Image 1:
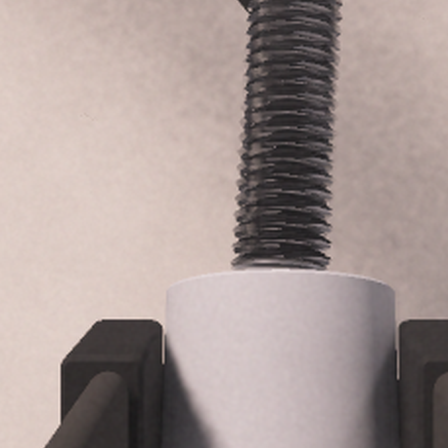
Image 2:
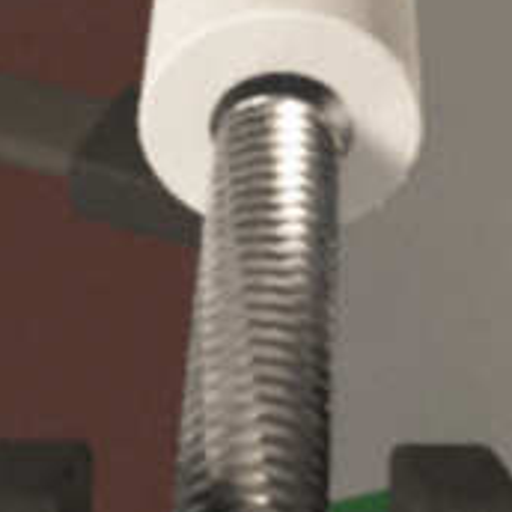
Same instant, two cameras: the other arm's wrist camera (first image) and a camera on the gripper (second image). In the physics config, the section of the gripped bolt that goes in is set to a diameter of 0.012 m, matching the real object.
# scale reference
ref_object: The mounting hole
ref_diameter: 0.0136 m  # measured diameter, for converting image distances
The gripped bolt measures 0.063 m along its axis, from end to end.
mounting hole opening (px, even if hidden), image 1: (280, 290)
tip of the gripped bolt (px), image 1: (280, 274)
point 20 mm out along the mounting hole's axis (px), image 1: (280, 127)
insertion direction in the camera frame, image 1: [0.00, 0.94, -0.33]
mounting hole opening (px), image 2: (281, 129)
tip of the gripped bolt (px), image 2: (277, 141)
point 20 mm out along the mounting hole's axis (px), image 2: (278, 276)
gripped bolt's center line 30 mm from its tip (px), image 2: (260, 391)
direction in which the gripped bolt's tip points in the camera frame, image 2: [0.04, -0.66, 0.75]
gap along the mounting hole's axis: 0.18 cm
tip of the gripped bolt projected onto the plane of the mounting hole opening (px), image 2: (277, 129)
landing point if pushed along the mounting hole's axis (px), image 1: (280, 290)
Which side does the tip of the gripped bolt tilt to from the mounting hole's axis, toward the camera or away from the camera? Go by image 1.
away
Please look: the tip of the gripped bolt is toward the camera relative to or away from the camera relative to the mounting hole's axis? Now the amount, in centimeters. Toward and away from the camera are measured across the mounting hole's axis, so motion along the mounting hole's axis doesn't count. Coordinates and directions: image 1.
toward, 0.04 cm
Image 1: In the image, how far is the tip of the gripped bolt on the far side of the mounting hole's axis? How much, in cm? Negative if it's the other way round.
-0.04
